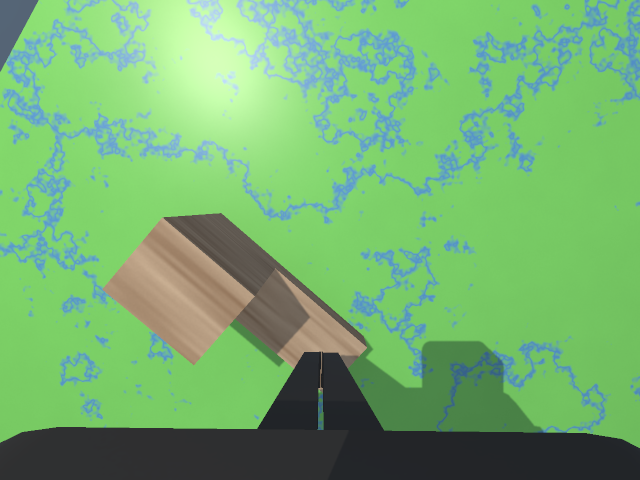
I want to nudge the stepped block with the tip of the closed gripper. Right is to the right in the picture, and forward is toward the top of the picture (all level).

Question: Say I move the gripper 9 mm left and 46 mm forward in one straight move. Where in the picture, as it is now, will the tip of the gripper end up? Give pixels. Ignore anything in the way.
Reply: (298, 243)

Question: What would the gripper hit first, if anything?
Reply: Nothing

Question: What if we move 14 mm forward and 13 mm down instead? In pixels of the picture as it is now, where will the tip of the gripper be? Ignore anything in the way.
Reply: (321, 312)

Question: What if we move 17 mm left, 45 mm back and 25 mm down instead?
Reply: (285, 424)

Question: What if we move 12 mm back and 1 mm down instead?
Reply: (321, 382)

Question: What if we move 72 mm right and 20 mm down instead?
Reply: (480, 338)

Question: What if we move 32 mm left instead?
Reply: (241, 356)
